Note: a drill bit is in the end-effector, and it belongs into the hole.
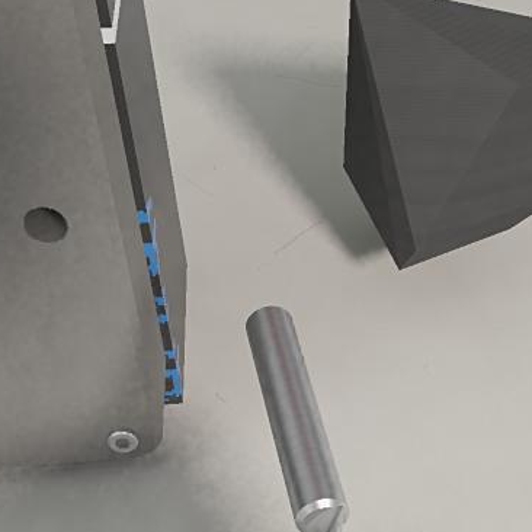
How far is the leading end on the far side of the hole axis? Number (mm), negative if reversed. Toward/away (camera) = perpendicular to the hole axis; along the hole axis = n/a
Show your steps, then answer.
Leading end at [268, 321], hole at [45, 226]
Gap along the axis ≈ 30.6 mm
Pushed straight in, it lands at [260, 156]
Its miss has a component of 95.5 px closer to the camera
Scale that way ≈ 7.21 px/mm
Offset = 95.5 / 7.21 = 13.2 mm
Answer: -13.2
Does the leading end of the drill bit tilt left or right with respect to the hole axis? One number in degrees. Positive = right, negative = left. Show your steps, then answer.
Leading end at [268, 321]
20 mm back along its center line: [308, 466]
If it were straight, that would be at [274, 466]
The difference has a component of 33.4 px right
At about 11.26 px/mm, that's 33.4 / 11.26 = 3.0 mm
Its rear end leans asin(3.0 / 20) = 9° that way, so its leading end points left
Answer: -9
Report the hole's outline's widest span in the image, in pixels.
45
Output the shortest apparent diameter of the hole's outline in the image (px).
34
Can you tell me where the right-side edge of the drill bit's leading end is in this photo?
[286, 321]
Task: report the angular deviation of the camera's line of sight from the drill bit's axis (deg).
41
